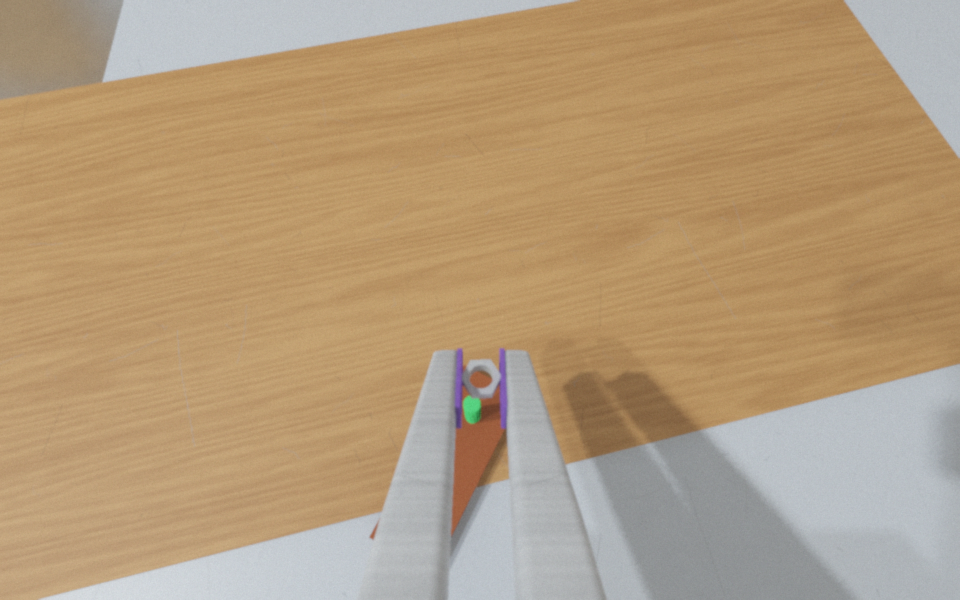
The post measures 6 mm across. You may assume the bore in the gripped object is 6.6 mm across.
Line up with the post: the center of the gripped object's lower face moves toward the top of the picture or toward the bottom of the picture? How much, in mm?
0 mm
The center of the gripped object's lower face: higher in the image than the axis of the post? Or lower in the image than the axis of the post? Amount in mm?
0 mm
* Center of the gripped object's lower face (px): (481, 381)
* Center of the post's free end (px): (472, 403)
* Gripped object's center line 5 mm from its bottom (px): (481, 376)
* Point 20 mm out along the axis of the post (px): (471, 389)
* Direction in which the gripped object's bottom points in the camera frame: [0.00, 0.41, 0.91]
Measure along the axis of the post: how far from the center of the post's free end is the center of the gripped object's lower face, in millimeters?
Hard to tell from nearly end-on: roughly 19 to 38 mm. A side view would help.
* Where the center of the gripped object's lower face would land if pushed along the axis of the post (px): (480, 402)
